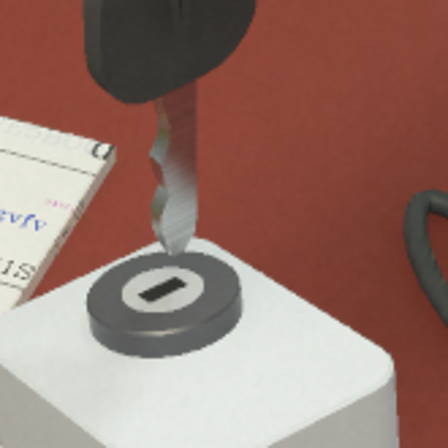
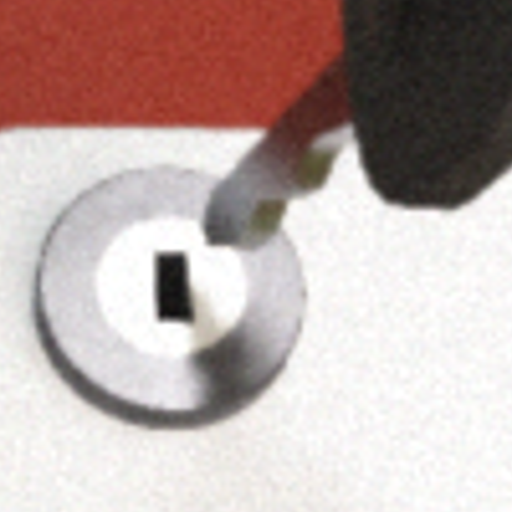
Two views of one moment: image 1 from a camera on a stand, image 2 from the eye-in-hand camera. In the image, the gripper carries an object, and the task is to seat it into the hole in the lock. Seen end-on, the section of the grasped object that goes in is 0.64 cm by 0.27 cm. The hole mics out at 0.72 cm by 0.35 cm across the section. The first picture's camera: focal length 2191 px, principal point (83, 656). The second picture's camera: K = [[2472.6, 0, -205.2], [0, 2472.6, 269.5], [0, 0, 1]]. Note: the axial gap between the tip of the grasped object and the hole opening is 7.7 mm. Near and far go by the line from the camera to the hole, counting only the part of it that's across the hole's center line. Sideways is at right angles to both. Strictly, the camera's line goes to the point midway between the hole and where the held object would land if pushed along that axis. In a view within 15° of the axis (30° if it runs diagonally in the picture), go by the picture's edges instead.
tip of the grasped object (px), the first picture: (172, 249)
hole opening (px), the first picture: (162, 290)
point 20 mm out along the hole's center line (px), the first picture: (146, 171)
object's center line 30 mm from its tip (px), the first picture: (172, 81)
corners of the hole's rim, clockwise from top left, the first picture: (136, 295), (175, 276), (188, 285), (149, 303)
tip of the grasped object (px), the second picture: (216, 239)
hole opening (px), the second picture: (171, 286)
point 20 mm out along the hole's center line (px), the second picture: (206, 189)
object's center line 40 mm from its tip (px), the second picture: (431, 23)
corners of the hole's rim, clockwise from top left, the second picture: (149, 248), (190, 248), (194, 325), (153, 325)
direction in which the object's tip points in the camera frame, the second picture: [-0.22, 0.36, 0.91]
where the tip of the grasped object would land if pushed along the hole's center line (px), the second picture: (203, 275)
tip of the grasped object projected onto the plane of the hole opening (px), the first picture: (178, 294)
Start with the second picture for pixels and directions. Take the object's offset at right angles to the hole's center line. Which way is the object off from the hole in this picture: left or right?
right
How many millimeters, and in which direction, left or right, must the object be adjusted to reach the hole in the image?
2.2 mm, left
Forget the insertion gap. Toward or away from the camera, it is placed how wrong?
Too far away from the camera
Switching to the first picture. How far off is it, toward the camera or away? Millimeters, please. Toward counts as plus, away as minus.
+1.8 mm
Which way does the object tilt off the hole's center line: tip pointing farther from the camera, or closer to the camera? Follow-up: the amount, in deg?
farther, 12°
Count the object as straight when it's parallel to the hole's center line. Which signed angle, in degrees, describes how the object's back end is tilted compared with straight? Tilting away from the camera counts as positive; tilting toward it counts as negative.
-12°
